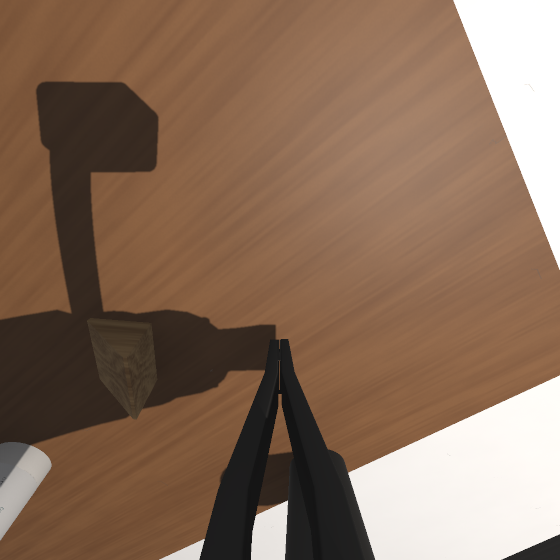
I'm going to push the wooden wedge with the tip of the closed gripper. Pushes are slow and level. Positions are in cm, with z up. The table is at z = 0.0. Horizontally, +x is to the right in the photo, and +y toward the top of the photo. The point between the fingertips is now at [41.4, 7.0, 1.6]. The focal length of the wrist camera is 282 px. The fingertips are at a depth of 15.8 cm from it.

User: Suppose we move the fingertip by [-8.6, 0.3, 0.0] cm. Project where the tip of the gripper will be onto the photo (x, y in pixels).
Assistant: [123, 352]

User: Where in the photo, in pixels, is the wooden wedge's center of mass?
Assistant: [125, 362]

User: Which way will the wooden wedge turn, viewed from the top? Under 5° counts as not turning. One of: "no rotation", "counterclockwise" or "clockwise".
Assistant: counterclockwise

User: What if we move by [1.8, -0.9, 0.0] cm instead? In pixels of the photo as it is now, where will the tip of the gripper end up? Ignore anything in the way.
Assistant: [310, 367]
